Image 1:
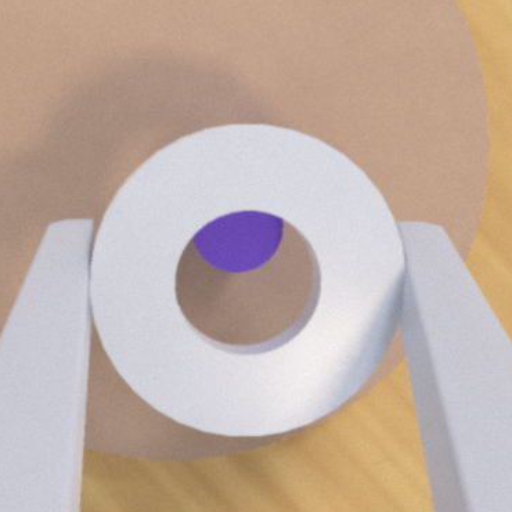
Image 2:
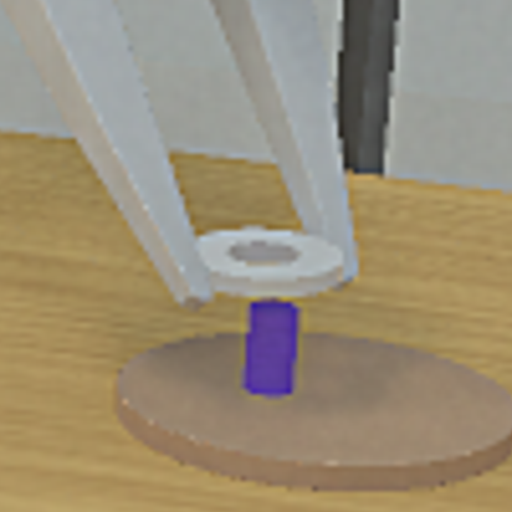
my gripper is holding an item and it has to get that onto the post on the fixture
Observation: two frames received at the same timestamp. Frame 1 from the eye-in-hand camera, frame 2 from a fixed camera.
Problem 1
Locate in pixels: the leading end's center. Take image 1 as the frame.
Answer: (242, 276)
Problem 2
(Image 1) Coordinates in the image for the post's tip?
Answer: (237, 227)
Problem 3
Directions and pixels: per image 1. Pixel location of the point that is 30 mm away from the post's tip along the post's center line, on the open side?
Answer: (256, 259)
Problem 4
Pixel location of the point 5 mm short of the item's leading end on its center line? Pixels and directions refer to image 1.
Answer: (247, 282)
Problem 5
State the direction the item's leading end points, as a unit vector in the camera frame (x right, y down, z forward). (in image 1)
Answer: [-0.02, -0.11, 0.99]
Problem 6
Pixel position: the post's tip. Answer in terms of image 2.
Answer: (274, 307)
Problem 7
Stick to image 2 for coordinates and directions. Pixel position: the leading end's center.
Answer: (263, 272)
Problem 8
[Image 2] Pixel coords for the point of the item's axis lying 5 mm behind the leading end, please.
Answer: (263, 255)
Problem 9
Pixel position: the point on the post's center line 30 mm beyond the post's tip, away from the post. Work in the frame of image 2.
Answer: (283, 202)
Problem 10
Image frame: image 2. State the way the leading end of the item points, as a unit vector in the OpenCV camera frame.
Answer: [-0.05, 0.90, 0.43]
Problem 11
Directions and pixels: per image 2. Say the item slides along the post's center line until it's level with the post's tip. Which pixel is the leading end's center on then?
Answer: (260, 301)
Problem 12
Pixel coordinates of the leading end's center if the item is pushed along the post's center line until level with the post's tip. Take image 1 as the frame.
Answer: (237, 266)
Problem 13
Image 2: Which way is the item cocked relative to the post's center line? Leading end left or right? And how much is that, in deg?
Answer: 1.9 deg right
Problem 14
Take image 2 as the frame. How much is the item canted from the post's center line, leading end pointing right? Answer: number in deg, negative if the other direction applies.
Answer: +1.9
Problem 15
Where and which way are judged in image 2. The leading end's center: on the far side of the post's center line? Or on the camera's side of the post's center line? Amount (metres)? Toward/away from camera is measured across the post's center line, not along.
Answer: 0.0047 m to the far side
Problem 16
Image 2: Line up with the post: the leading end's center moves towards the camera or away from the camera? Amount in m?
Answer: 0.0047 m towards
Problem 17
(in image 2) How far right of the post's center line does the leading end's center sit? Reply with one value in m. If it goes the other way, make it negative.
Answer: -0.0040
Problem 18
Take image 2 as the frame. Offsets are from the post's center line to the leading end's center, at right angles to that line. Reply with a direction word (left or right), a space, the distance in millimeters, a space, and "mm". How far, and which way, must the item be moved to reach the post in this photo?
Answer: right 4.0 mm
